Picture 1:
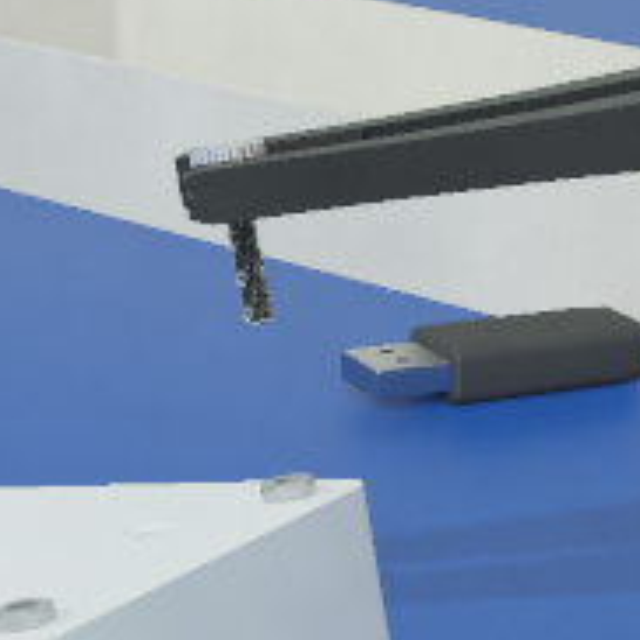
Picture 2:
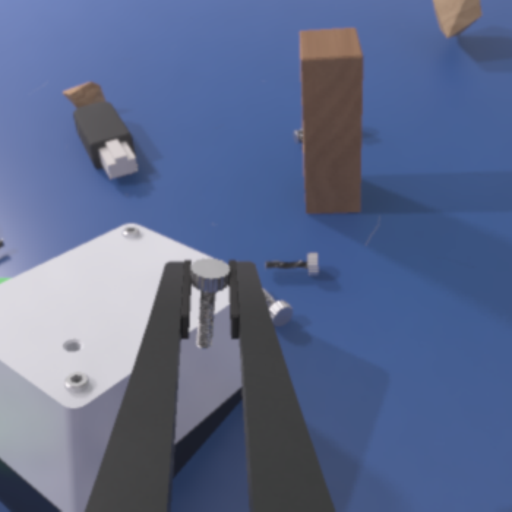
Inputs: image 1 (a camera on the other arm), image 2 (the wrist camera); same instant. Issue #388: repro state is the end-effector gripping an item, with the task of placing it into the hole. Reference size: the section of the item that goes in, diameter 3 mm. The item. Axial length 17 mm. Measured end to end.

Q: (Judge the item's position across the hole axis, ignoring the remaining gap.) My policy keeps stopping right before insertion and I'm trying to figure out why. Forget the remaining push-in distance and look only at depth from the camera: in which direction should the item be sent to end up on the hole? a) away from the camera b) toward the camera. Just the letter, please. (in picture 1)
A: b

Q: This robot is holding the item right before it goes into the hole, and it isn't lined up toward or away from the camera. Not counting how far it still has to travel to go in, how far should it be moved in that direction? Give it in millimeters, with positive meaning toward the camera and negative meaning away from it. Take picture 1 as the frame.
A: +28.4 mm

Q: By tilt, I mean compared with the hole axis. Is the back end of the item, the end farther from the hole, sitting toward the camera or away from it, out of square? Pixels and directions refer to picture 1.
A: Away from it

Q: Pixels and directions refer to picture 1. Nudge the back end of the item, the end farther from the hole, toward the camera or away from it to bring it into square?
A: Toward the camera

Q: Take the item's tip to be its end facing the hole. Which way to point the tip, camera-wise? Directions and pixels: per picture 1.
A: Away from the camera.

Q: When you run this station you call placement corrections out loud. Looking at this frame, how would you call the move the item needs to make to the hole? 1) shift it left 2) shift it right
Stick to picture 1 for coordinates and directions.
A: 1

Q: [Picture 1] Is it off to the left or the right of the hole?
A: right

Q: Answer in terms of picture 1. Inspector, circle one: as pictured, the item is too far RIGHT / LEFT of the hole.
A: Right
